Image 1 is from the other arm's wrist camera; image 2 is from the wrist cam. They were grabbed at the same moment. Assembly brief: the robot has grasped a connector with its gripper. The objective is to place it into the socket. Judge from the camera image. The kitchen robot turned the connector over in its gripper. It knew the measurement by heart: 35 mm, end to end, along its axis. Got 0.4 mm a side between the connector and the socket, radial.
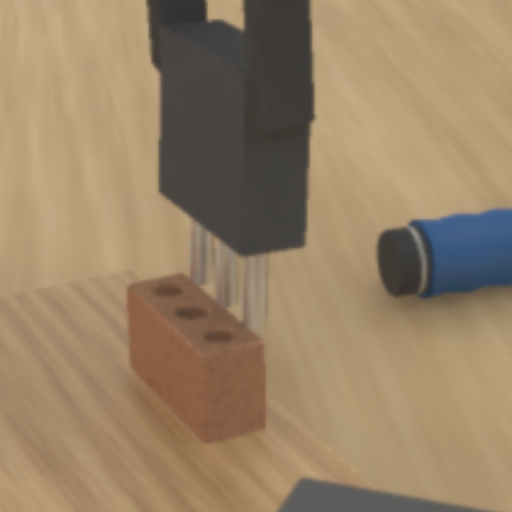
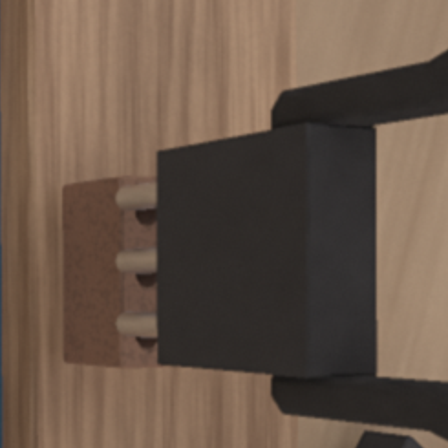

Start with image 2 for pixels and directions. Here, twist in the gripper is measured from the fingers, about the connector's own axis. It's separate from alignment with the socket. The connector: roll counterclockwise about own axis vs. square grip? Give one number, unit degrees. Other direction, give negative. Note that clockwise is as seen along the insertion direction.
0
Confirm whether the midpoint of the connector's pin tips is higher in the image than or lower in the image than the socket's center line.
higher
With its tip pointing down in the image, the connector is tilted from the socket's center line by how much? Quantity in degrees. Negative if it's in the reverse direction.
0
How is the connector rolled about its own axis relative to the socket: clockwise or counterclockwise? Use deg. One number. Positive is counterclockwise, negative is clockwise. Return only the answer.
0
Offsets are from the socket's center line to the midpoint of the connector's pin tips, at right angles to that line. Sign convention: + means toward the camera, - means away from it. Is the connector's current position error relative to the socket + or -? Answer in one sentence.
The error is +.
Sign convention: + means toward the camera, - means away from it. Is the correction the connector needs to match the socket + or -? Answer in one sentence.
The correction is -.
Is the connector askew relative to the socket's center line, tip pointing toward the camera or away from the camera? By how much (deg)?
away, 3°
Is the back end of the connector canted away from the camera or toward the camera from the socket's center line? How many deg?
toward, 3°
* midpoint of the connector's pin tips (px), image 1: [227, 302]
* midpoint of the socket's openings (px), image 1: [192, 310]
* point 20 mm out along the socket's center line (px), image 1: [188, 167]
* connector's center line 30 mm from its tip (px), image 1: [232, 82]
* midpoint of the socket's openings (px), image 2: [149, 272]
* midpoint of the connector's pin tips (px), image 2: [126, 261]
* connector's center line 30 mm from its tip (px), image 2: [306, 252]
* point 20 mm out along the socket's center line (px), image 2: [268, 268]
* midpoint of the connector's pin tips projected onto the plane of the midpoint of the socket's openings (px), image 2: [122, 261]
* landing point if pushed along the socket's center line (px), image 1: [227, 308]
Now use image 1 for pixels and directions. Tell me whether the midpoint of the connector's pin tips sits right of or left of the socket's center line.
right
